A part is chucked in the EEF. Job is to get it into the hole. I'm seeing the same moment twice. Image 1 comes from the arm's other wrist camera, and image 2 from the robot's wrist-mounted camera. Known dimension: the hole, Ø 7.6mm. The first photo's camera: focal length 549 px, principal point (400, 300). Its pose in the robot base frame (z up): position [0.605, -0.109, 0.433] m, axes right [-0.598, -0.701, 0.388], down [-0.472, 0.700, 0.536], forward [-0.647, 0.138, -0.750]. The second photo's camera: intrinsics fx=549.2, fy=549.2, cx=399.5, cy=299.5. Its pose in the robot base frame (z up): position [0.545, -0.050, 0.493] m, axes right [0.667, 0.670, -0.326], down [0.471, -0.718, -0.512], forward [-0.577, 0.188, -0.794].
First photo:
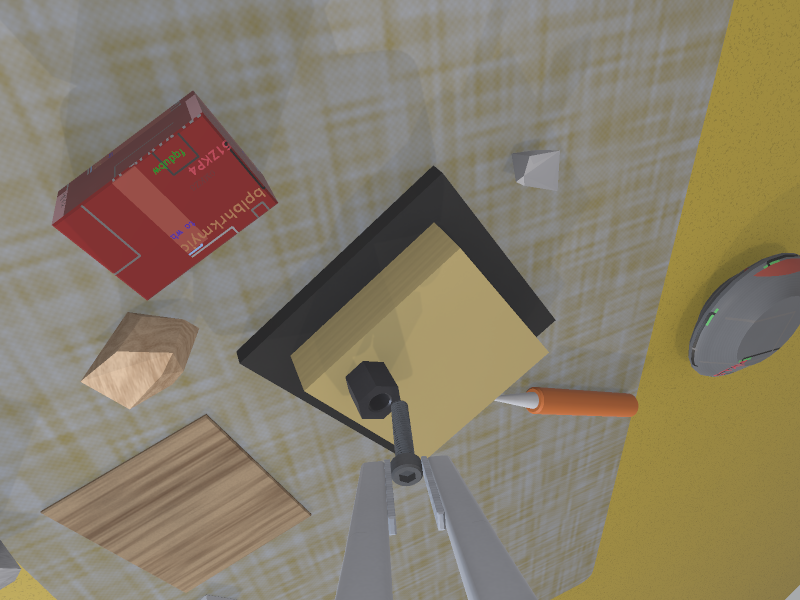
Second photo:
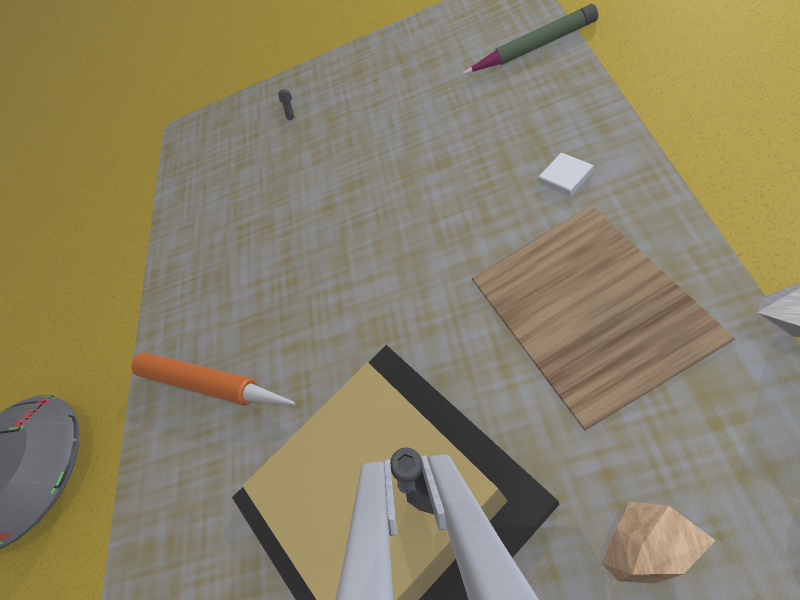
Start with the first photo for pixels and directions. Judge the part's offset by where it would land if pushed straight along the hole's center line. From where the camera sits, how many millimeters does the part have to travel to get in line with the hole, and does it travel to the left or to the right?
5.1 mm, to the left
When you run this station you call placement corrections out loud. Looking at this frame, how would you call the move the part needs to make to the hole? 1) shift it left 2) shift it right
1
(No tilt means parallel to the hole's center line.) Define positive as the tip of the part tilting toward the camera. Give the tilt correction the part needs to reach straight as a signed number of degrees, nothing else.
10
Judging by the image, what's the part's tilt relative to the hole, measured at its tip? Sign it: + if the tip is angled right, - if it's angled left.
16°
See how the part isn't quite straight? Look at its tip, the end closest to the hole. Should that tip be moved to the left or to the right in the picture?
Left
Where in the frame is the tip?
(399, 406)
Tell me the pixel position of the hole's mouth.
(380, 403)
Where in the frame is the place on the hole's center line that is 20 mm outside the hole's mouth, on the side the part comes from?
(403, 446)
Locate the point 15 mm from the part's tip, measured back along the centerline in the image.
(403, 439)
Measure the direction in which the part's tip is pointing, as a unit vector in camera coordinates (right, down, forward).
[-0.08, -0.52, 0.85]
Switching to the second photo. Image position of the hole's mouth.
(424, 483)
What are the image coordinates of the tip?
(406, 484)
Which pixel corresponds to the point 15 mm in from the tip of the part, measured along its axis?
(406, 474)
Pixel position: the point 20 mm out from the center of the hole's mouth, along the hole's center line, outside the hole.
(406, 467)
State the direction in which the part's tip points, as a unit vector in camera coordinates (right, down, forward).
[0.01, 0.50, 0.86]
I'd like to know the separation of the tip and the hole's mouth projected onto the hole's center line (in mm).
4.5
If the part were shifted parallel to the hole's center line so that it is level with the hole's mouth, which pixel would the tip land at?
(410, 487)
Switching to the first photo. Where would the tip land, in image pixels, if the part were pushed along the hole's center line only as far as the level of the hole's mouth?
(394, 397)
